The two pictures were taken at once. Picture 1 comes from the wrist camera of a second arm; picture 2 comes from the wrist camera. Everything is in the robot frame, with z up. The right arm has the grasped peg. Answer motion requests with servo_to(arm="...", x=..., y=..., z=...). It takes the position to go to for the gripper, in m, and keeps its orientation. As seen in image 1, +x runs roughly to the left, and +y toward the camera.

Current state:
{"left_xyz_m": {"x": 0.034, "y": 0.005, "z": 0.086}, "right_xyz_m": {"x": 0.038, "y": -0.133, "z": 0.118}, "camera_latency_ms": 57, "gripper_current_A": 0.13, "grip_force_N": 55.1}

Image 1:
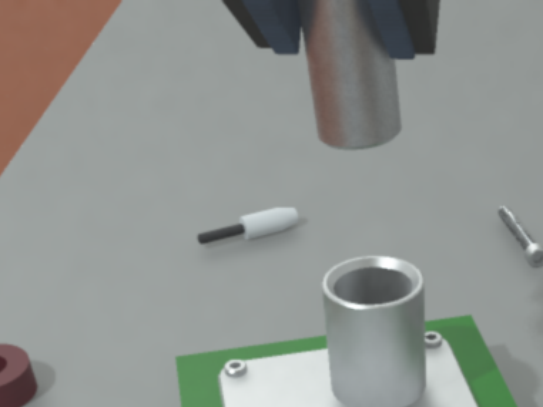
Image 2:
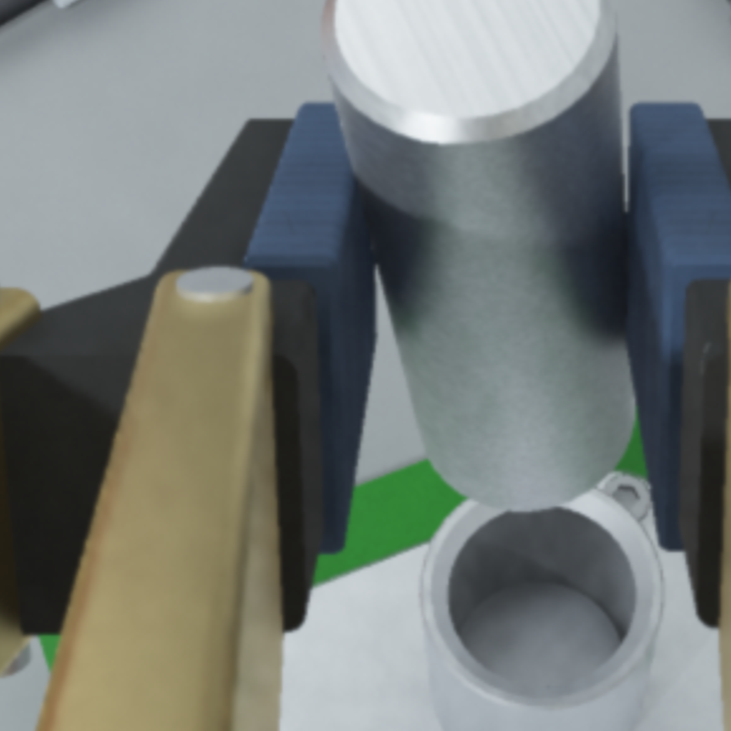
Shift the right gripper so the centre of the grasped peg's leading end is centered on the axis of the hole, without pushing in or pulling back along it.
servo_to(arm="right", x=0.037, y=-0.128, z=0.118)
